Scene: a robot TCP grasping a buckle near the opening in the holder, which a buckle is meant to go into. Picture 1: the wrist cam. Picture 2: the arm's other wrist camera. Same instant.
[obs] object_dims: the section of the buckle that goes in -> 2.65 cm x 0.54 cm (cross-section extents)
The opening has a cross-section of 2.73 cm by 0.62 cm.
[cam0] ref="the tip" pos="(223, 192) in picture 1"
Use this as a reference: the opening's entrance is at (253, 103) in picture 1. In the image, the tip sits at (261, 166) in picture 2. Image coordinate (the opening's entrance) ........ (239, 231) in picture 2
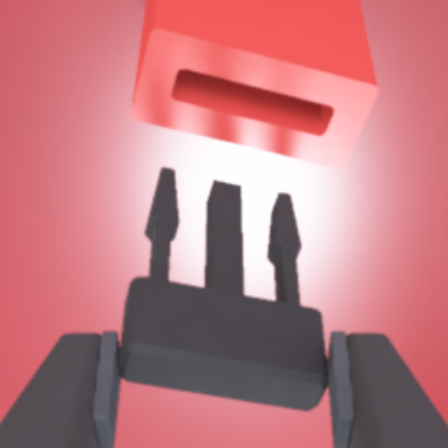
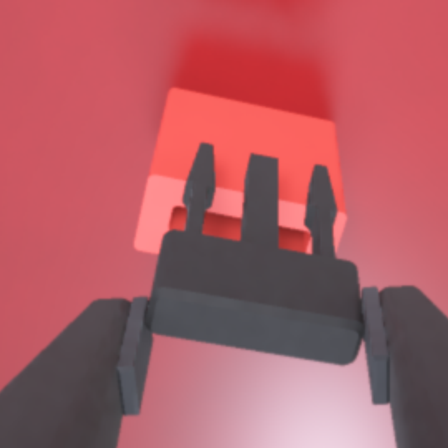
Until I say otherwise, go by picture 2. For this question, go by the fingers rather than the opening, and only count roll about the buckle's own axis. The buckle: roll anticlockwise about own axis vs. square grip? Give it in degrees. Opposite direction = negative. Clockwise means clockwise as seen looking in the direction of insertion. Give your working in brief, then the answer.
Across its tip, its midline runs from (197, 154) to (324, 178)
Square in the fingers, that would run from (196, 168) to (326, 163)
So it's rolled about 15° clockwise
Final answer: -15
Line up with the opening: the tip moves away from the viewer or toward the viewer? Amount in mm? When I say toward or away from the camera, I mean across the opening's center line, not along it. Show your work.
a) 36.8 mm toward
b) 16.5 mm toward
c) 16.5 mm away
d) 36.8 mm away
Picture 2: tip at (261, 166), opening at (239, 231)
Picture 1: tip at (223, 192), opening at (253, 103)
Let g be the gap along the axis, d the offset away from picture 2's camera, and s the offset to the right in picture 2
s ≈ 3.5 mm
In picture 2 it looks -11.9 mm out along the axis: 0.57 g + 0.82 d - 0.01 s = -11.9
In picture 1 it looks 15.1 mm out along the axis: 0.53 g - 0.84 d - 0.11 s = 15.1
Solving: g = 3.0 mm, d = -16.5 mm
Final answer: c
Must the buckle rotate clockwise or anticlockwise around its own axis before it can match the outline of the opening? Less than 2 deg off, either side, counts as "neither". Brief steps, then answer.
Across its tip, its midline runs from (197, 154) to (324, 178)
Matched to the opening, that would run from (197, 152) to (324, 179)
So it's rolled about 1° anticlockwise
Final answer: neither
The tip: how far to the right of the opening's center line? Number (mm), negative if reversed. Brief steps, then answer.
Tip at (261, 166), opening at (239, 231)
Gap along the axis ≈ 3.0 mm
Pushed straight in, it lands at (261, 157)
Its miss has a component of 18.7 px to the right
Scale that way ≈ 5.29 px/mm
Offset = 18.7 / 5.29 = 3.5 mm
Final answer: +3.5
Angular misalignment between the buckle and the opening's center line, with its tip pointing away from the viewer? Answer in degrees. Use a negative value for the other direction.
0
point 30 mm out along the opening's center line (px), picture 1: (256, 217)
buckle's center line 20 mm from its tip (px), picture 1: (224, 267)
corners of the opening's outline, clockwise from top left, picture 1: (178, 66), (336, 107), (323, 137), (169, 99)
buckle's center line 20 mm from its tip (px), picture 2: (259, 229)
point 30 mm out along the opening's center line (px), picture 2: (233, 337)
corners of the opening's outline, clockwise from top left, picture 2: (173, 204), (312, 232), (304, 257), (167, 231)
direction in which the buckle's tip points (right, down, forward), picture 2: [-0.02, -0.42, 0.91]
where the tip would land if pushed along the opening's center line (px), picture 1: (223, 181)
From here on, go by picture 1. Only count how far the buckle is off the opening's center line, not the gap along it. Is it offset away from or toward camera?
Away
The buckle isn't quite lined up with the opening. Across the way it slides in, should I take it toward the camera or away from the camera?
toward
